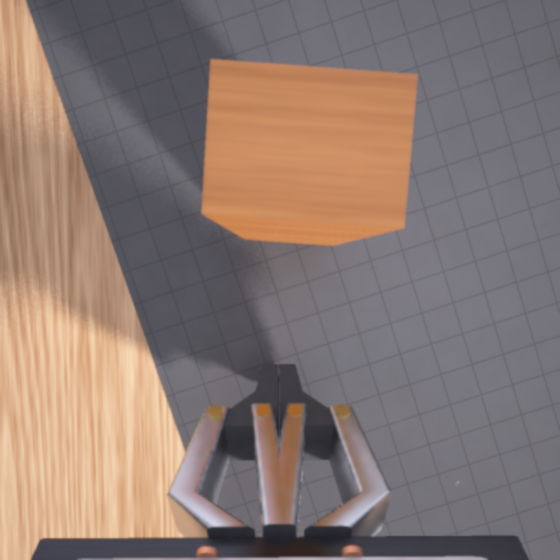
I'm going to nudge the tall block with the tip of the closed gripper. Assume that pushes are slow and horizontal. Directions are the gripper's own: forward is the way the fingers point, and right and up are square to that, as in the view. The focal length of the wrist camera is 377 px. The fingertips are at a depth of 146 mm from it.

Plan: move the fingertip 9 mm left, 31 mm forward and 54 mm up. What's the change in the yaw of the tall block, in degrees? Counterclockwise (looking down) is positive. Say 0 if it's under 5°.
-22
